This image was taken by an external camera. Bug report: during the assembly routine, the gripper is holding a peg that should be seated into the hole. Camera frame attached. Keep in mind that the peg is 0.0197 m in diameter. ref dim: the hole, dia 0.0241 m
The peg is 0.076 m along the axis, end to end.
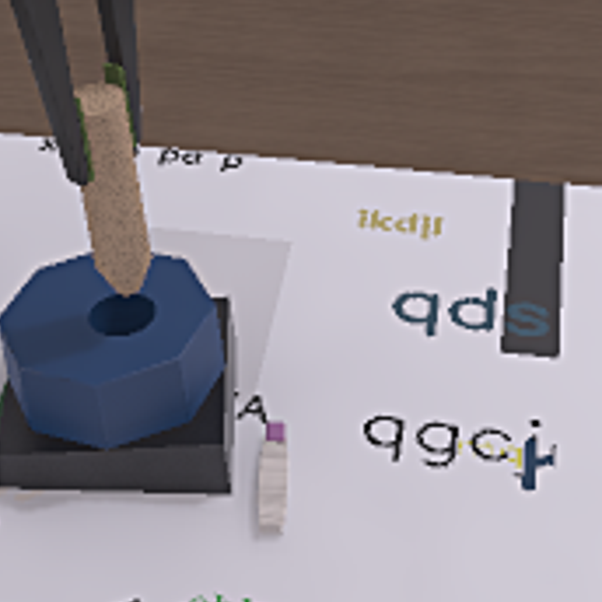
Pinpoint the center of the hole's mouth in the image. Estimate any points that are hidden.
(122, 314)

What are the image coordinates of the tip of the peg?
(128, 287)

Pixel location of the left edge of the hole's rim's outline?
(88, 320)

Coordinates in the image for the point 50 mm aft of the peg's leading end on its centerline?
(106, 165)

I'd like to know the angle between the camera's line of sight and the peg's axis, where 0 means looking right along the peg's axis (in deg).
54°

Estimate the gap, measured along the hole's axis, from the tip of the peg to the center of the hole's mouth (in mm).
13.7 mm

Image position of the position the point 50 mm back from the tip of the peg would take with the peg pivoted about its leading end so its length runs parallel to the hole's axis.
(106, 165)

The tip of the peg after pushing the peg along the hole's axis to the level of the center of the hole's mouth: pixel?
(134, 319)

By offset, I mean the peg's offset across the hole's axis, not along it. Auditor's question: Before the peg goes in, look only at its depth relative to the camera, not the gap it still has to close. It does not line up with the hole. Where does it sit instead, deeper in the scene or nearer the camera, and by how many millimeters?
Nearer the camera, 3.9 mm
